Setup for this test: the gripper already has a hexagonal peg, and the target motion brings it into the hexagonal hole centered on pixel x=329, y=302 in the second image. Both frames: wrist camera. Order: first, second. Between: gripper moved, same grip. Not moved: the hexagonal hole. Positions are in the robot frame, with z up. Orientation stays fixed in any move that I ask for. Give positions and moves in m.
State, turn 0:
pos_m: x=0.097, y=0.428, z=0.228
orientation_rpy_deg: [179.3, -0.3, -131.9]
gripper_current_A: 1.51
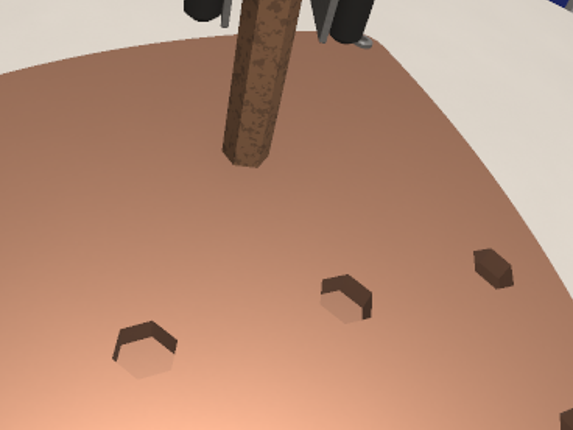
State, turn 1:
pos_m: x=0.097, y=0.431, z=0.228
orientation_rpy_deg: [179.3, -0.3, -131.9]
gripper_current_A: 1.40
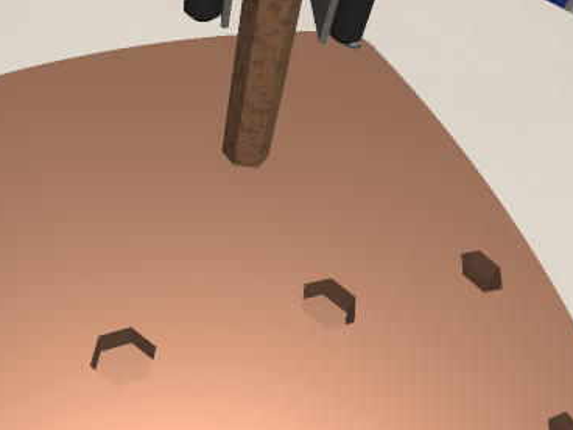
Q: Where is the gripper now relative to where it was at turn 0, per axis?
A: x=0.000, y=0.003, z=0.000

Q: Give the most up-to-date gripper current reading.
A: 1.40 A

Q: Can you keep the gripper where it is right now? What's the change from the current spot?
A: x=0.000, y=0.000, z=0.000
